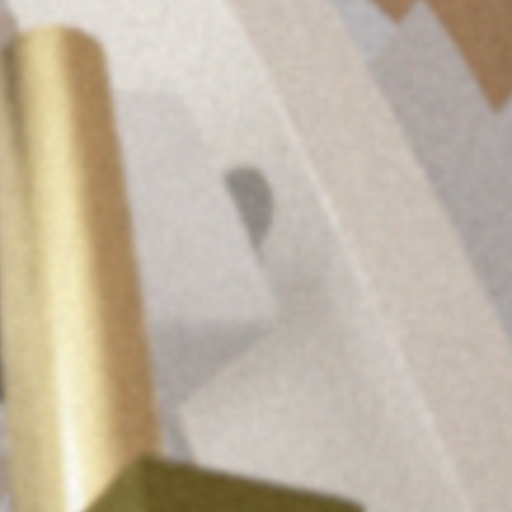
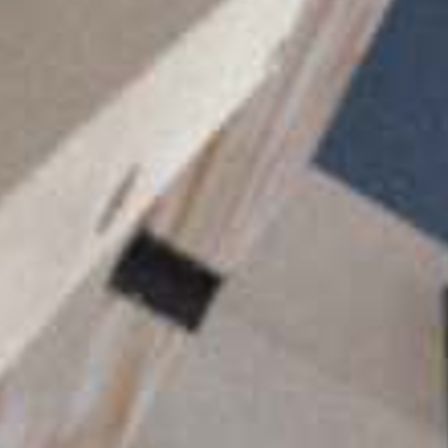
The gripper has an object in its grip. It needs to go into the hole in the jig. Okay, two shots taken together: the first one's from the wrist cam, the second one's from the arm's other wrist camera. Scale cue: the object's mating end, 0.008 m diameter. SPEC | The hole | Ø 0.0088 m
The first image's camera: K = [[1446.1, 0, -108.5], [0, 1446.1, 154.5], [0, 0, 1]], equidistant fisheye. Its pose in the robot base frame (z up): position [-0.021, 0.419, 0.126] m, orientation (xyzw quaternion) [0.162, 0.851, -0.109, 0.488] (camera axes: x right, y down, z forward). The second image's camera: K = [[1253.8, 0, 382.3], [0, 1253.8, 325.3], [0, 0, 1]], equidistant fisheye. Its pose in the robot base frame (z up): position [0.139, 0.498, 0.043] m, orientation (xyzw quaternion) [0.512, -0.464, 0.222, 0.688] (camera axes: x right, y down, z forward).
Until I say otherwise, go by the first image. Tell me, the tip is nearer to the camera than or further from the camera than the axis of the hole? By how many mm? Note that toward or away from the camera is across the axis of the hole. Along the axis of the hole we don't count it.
4 mm nearer
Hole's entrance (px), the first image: [242, 207]
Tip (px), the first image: [238, 269]
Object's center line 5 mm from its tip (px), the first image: [202, 270]
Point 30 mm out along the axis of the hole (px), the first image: [11, 204]
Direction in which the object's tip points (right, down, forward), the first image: [0.87, 0.03, 0.50]
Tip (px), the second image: [124, 256]
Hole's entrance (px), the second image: [118, 201]
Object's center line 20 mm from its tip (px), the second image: [294, 355]
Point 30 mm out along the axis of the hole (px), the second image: [362, 341]
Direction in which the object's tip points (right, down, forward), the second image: [-0.87, -0.50, -0.05]
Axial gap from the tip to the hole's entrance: 5 mm
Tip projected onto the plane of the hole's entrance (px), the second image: [86, 234]
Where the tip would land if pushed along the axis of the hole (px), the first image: [269, 268]
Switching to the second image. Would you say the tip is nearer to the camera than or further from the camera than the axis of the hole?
Nearer
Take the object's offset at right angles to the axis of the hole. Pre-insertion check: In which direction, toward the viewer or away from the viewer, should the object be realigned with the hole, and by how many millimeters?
Away from the viewer, 6 mm
